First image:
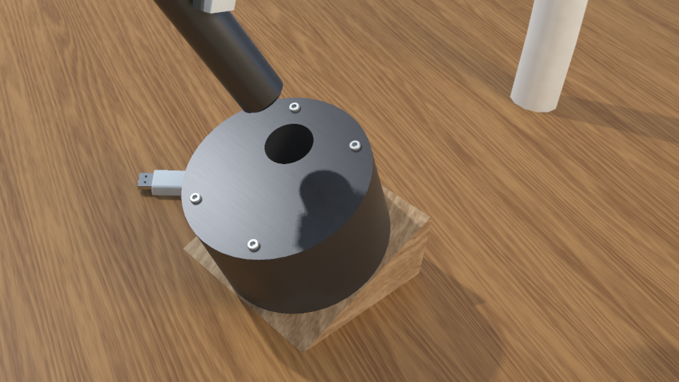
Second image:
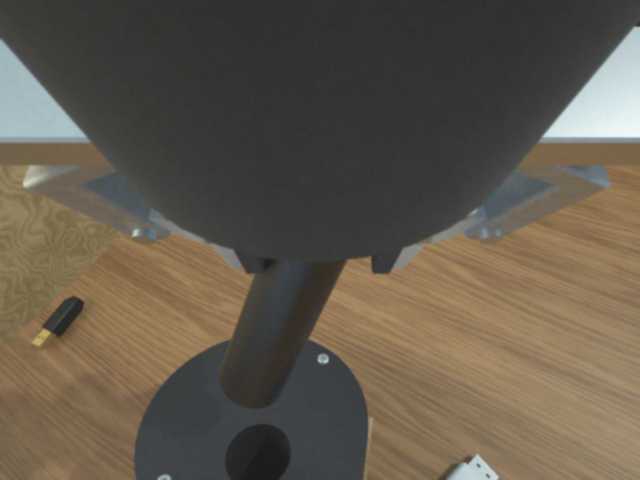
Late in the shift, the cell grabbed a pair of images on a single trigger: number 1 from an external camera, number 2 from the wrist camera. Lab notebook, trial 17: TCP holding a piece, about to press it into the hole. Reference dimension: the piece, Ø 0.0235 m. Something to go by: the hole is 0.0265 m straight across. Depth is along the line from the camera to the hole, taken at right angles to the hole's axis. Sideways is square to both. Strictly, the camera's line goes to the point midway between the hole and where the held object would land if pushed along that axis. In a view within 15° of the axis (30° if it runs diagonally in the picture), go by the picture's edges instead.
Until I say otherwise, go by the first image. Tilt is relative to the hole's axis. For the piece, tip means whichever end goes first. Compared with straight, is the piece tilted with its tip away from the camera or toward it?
It's tilted with its tip toward the camera.

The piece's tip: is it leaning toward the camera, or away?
toward

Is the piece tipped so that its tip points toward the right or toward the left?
Its tip points toward the right.

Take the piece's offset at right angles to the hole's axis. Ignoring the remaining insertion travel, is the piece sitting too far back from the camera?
No.
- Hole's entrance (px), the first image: (288, 143)
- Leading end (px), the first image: (264, 98)
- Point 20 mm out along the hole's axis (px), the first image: (278, 119)
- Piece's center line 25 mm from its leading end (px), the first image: (234, 59)
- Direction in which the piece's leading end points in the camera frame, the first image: [0.49, 0.63, 0.60]
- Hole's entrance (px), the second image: (258, 454)
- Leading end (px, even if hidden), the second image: (250, 382)
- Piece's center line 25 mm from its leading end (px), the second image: (271, 333)
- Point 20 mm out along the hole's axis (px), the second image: (253, 423)
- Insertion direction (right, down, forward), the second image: [0.00, 0.87, 0.49]
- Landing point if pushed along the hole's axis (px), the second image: (259, 446)
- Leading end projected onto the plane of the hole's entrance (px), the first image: (285, 147)

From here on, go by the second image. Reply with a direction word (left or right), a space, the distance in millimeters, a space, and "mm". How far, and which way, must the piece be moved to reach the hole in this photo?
left 0.8 mm

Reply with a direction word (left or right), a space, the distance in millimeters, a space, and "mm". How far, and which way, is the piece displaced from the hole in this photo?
right 0.8 mm
